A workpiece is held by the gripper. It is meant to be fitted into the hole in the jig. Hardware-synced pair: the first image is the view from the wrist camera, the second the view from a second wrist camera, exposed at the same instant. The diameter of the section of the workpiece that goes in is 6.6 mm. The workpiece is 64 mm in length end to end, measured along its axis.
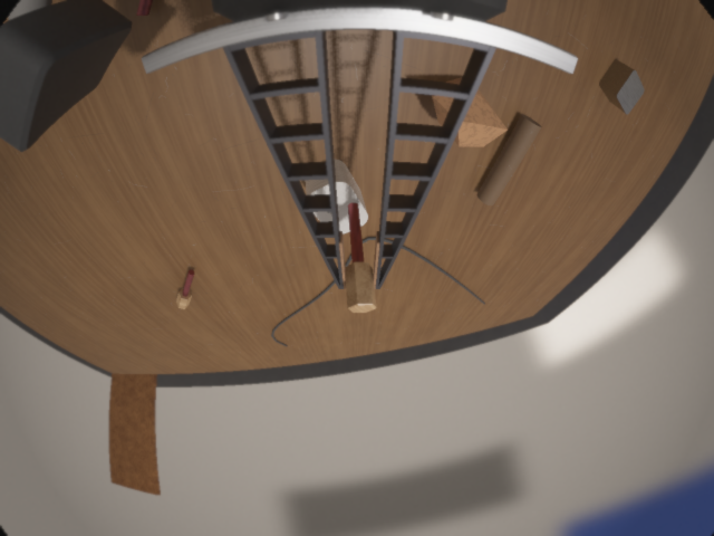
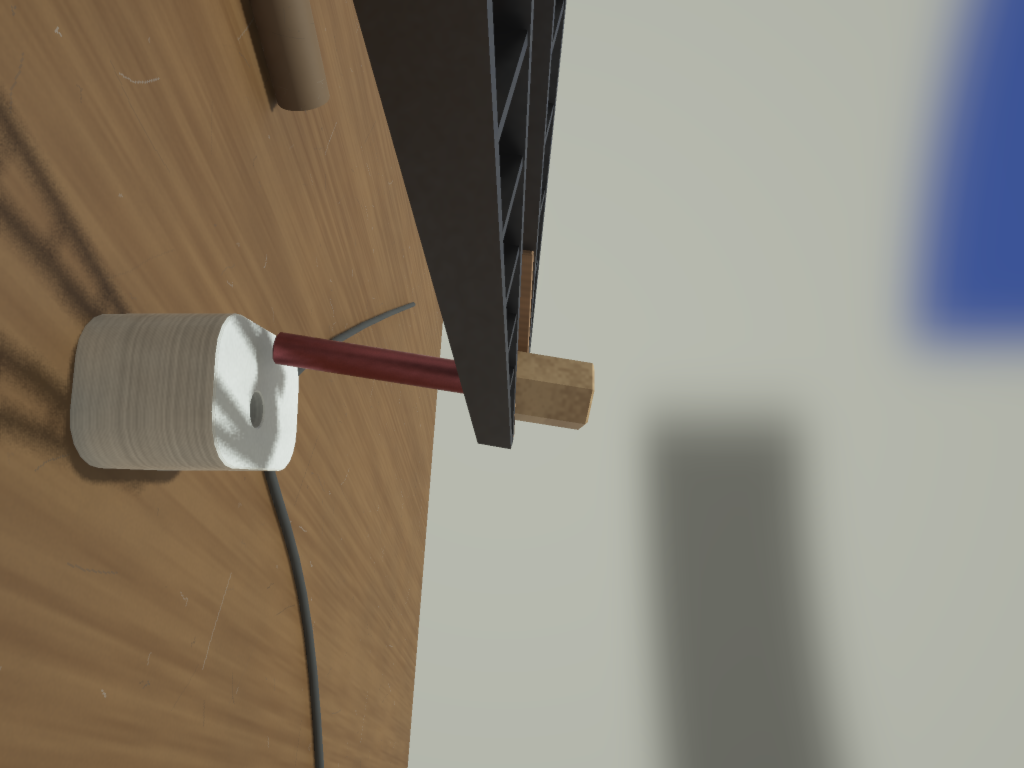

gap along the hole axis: 3.0 mm
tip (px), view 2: (277, 347)
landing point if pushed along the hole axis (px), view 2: (262, 347)
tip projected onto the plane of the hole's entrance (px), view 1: (352, 202)
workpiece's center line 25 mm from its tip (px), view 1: (356, 240)

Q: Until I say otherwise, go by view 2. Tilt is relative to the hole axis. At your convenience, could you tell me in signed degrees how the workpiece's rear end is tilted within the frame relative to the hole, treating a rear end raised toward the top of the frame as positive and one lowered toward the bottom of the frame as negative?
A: -9°

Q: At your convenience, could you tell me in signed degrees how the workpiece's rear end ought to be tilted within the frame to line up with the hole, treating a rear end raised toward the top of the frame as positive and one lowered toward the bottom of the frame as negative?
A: +9°
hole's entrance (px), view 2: (257, 409)
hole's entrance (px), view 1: (333, 210)
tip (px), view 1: (353, 205)

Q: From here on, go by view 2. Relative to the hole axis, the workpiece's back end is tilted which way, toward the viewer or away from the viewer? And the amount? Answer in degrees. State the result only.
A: 4° away

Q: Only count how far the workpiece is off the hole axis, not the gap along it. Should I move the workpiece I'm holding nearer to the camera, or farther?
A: I should move it nearer.

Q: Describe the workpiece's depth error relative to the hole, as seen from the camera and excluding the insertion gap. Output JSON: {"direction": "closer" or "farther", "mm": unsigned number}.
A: {"direction": "farther", "mm": 2.7}
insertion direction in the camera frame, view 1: [-0.18, -0.83, 0.53]
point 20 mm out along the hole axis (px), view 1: (337, 233)
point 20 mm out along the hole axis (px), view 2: (357, 409)
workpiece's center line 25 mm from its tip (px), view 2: (399, 367)
